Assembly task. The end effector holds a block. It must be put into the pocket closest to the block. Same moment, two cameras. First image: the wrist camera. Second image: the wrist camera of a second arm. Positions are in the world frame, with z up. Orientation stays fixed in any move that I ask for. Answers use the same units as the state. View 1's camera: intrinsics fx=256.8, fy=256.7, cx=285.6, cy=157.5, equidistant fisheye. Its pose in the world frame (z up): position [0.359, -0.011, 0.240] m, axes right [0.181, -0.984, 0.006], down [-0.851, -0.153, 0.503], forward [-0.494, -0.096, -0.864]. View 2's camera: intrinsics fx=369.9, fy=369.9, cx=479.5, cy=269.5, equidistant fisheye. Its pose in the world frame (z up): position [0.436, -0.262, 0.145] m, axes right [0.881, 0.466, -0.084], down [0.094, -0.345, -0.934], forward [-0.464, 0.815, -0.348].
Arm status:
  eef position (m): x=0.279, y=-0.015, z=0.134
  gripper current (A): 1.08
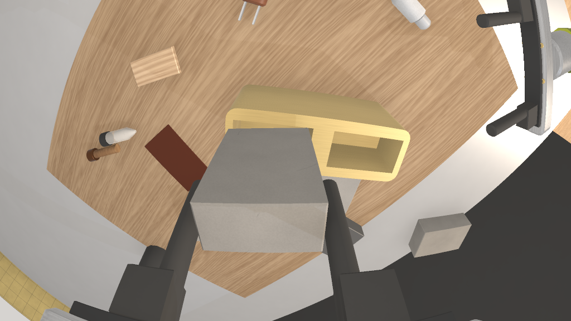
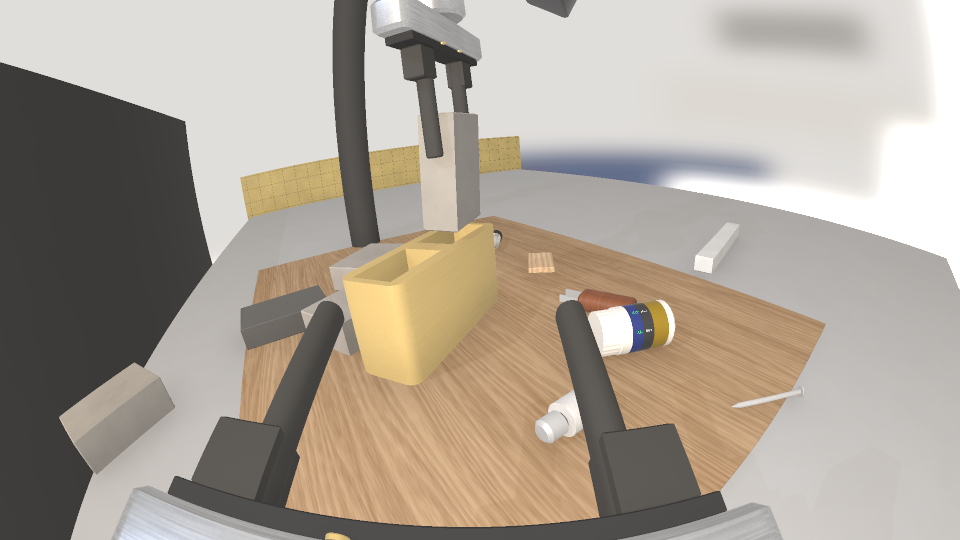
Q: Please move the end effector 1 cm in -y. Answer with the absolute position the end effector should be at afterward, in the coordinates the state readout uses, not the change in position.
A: x=0.279, y=-0.025, z=0.134
